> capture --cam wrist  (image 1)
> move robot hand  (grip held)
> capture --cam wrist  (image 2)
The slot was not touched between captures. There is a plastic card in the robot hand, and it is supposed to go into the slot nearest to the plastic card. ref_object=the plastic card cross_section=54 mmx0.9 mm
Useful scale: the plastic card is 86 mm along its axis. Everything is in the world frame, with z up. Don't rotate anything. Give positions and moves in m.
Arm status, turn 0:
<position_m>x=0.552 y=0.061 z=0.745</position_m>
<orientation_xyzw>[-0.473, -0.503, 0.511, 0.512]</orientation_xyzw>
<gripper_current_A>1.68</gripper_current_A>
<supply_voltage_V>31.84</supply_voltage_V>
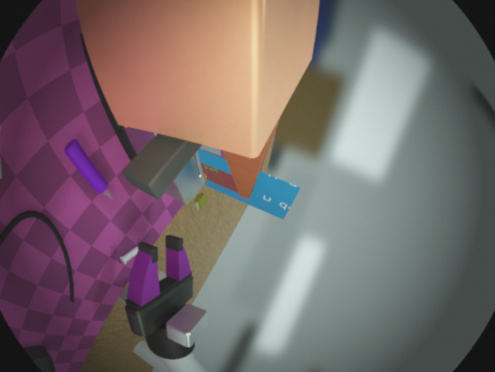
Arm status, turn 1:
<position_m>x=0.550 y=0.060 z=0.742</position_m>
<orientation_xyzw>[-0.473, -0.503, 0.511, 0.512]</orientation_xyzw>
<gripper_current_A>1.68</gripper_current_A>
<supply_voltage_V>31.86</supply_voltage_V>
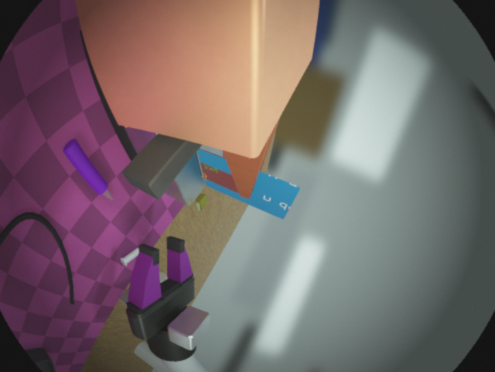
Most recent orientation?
[-0.473, -0.503, 0.511, 0.512]
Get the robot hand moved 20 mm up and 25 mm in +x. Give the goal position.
x=0.575 y=0.060 z=0.762
